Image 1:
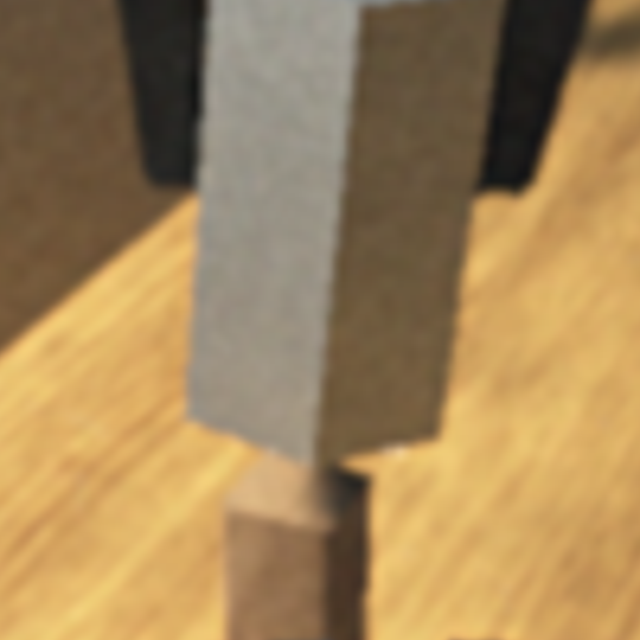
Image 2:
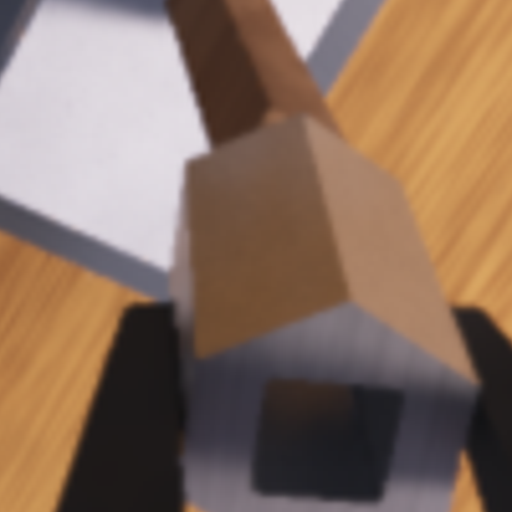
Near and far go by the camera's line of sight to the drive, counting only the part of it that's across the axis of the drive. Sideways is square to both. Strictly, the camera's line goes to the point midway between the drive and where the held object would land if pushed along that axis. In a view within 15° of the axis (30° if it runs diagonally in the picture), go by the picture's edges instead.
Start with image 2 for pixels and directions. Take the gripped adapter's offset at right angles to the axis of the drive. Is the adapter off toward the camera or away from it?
away

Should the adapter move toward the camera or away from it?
toward

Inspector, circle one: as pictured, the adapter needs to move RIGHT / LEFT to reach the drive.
Right

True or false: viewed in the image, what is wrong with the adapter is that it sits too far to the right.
False

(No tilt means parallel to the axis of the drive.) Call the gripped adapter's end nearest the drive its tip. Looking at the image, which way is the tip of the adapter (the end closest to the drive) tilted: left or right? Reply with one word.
right

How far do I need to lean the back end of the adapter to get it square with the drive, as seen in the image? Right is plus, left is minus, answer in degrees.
4°

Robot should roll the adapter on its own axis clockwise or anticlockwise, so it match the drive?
clockwise

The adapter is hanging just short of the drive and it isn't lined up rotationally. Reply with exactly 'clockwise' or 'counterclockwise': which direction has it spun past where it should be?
counterclockwise

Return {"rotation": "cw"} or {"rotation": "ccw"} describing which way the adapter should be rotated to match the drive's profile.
{"rotation": "cw"}
